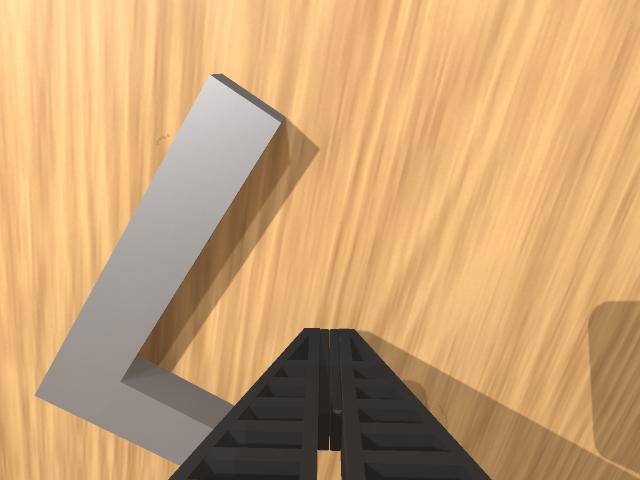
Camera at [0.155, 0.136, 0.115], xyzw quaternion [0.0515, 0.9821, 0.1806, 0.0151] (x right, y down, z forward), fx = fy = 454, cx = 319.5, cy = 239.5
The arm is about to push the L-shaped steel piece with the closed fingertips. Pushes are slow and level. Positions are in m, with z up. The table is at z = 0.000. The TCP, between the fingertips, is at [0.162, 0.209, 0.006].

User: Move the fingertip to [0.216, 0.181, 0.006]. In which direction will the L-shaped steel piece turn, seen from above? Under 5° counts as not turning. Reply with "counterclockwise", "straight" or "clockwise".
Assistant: counterclockwise
